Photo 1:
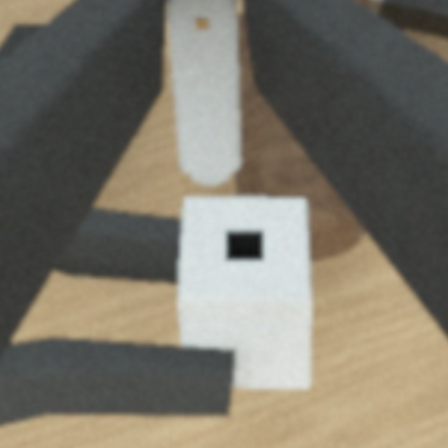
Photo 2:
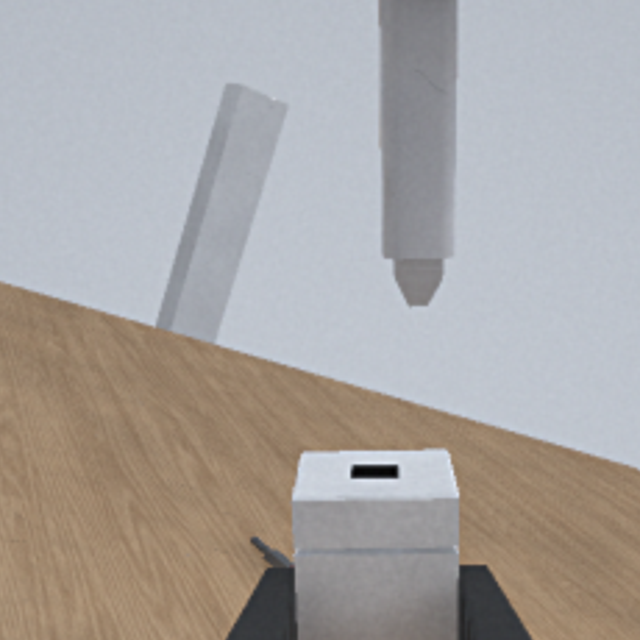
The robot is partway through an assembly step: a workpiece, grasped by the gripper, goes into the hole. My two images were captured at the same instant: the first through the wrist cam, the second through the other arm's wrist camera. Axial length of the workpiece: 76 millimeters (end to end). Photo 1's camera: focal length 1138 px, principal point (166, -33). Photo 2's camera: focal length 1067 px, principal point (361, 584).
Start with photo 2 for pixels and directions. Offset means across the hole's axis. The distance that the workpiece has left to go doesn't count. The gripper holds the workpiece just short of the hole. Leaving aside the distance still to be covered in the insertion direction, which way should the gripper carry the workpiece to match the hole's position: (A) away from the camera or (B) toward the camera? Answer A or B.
A

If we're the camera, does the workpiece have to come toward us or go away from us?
away from us

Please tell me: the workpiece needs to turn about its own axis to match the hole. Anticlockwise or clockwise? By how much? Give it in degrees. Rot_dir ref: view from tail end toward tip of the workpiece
2.2 deg clockwise

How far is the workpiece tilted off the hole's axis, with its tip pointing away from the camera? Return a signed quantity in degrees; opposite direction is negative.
0.0

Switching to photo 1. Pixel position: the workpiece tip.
(211, 179)

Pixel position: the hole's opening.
(244, 245)

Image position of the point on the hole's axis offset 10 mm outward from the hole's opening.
(243, 202)

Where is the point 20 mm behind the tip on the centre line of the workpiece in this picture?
(205, 74)

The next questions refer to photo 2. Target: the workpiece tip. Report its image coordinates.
(417, 305)

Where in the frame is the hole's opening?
(375, 471)

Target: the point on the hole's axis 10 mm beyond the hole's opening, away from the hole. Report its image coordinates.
(373, 392)

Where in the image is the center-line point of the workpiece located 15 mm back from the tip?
(417, 163)

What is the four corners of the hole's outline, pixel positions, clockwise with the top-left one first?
(352, 465), (397, 464), (398, 478), (351, 478)

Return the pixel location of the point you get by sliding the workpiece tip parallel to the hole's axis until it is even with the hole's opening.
(417, 480)

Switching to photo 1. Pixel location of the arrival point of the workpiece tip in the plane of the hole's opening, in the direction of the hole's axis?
(216, 272)
